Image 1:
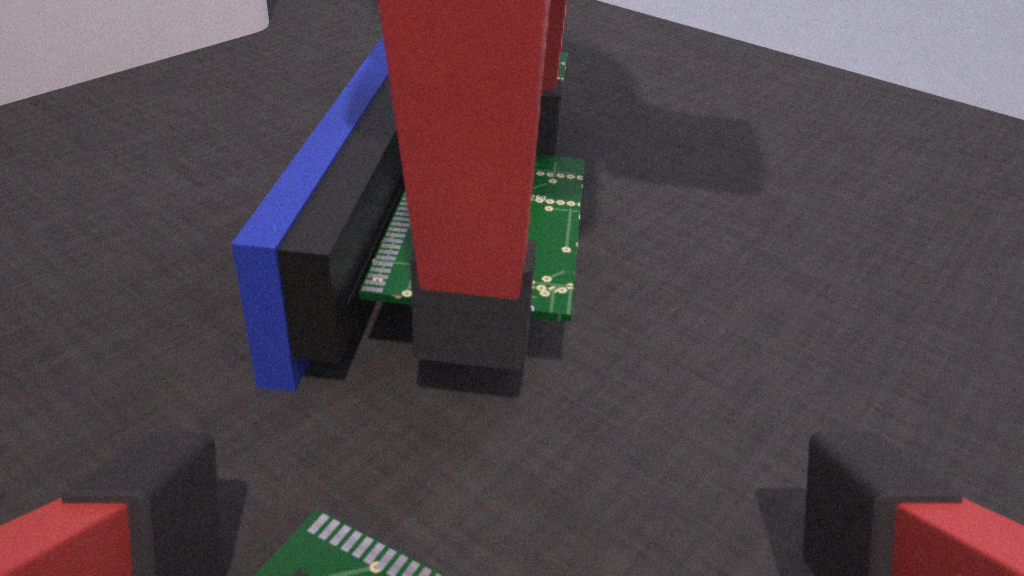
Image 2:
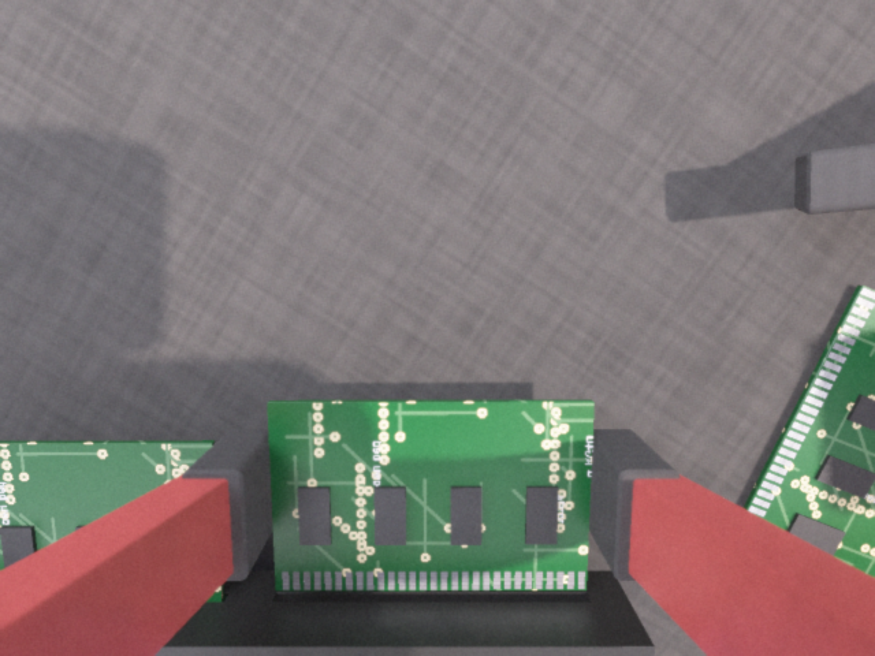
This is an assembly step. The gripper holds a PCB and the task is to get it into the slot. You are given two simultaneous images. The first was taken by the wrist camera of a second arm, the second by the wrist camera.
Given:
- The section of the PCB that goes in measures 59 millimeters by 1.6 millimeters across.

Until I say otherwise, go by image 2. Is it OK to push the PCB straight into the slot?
Yes. It's lined up and straight, so slide it straight in.
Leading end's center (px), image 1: (396, 210)
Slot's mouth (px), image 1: (387, 210)
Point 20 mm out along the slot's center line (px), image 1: (485, 220)
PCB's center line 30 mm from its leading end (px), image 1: (543, 225)
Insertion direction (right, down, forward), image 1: [-0.99, -0.11, 0.06]
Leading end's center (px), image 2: (431, 588)
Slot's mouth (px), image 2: (431, 596)
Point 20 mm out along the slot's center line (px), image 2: (431, 498)
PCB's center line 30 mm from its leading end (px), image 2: (430, 438)
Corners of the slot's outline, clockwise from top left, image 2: (277, 592), (586, 592), (590, 601), (273, 601)
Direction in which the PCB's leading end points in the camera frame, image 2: [0.00, 0.99, 0.15]
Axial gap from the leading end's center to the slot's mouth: 1.8 mm
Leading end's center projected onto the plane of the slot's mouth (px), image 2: (431, 597)
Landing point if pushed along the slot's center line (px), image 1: (388, 209)
